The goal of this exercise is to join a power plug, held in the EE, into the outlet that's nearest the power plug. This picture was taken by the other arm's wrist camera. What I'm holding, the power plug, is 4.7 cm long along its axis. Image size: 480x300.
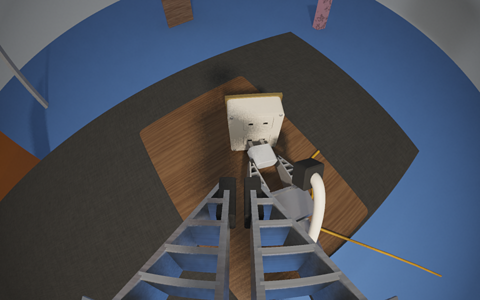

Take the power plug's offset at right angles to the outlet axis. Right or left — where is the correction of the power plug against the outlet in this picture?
Right

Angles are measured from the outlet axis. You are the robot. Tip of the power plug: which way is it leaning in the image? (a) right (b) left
b

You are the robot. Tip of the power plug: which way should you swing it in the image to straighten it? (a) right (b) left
a

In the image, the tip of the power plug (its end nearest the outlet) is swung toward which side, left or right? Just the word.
left
